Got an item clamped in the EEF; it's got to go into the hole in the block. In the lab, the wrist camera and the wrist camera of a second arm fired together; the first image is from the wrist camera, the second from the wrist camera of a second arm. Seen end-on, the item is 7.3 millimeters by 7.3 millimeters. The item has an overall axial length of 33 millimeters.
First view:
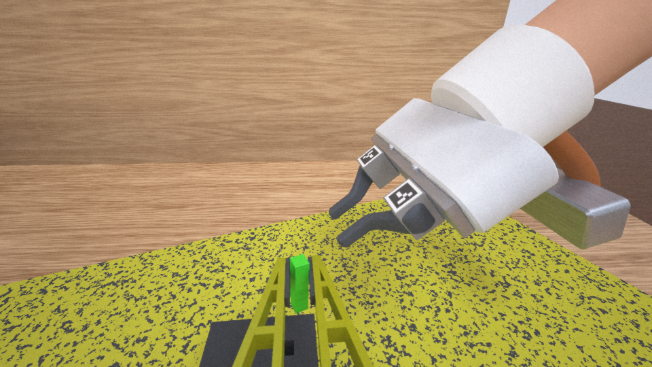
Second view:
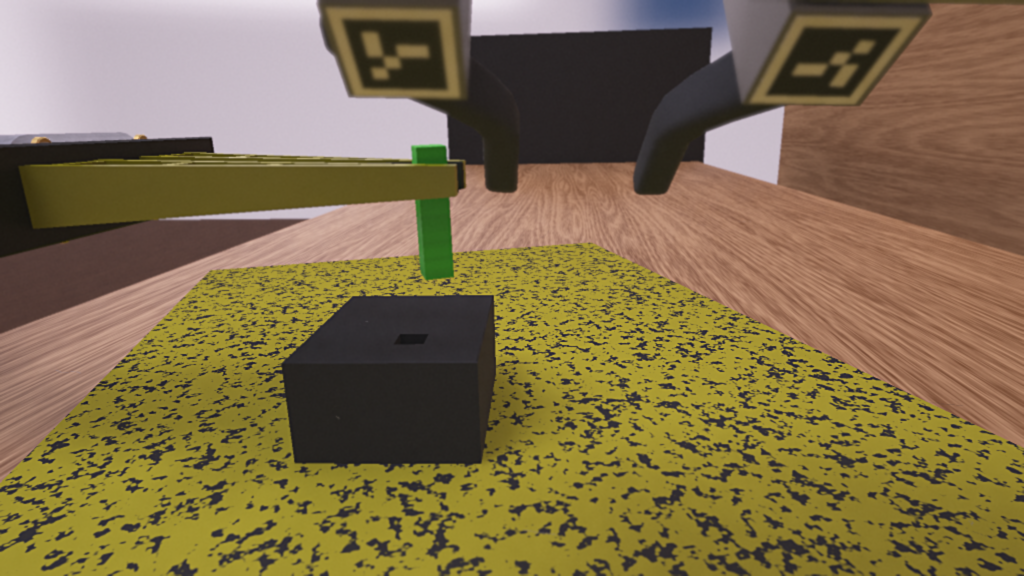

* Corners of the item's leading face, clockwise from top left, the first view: (290, 303), (302, 298), (308, 309), (295, 314)
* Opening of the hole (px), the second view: (411, 338)
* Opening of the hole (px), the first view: (286, 348)
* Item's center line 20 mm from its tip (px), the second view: (431, 197)
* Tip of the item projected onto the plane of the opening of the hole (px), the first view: (300, 330)
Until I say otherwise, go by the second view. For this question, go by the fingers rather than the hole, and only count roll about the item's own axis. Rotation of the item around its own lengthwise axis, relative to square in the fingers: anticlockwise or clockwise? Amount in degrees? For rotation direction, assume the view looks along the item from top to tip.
21 degrees anticlockwise
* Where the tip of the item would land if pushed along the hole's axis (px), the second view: (441, 349)
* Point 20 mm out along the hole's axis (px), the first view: (284, 323)
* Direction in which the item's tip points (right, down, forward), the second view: [0.03, 0.95, 0.30]
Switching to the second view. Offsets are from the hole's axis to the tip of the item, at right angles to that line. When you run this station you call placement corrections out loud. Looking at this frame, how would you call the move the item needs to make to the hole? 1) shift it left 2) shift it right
1
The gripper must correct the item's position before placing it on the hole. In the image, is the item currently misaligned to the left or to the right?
To the right
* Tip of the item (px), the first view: (299, 306)
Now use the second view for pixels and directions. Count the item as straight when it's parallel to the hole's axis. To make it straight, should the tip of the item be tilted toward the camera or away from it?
The tip should be tilted 2° toward the camera.
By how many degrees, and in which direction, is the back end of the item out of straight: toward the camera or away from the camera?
2°, toward the camera
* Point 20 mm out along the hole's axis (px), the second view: (406, 269)
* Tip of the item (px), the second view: (437, 275)
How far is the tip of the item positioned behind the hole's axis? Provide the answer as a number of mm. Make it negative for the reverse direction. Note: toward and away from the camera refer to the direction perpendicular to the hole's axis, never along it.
-9.6
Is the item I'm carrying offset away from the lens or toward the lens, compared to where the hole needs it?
It's offset toward the lens.
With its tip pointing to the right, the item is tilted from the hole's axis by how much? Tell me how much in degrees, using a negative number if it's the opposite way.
1
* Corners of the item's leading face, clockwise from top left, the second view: (420, 273), (447, 270), (454, 277), (425, 280)
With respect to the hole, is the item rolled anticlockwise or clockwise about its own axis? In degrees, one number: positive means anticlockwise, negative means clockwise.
21
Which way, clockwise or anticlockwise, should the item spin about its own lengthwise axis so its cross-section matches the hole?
Clockwise
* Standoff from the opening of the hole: 20.3 mm
